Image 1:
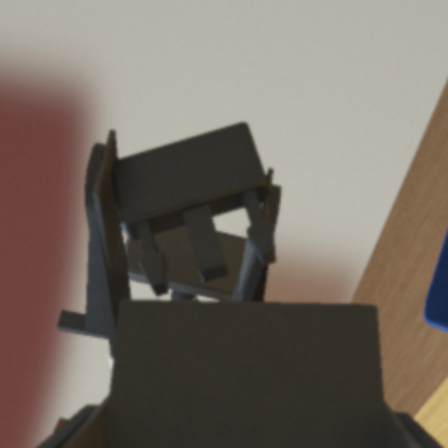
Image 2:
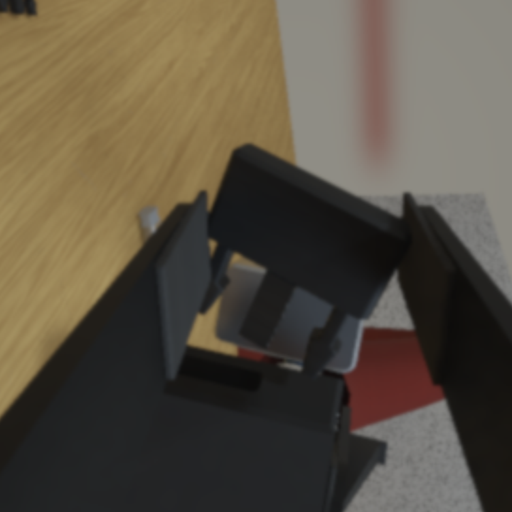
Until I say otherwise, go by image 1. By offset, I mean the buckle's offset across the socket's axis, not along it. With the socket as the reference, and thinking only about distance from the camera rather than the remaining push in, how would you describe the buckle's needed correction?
Further from the camera
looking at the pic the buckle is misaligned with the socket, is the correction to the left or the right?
to the right
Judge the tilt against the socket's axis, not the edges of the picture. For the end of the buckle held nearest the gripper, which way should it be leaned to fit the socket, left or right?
right
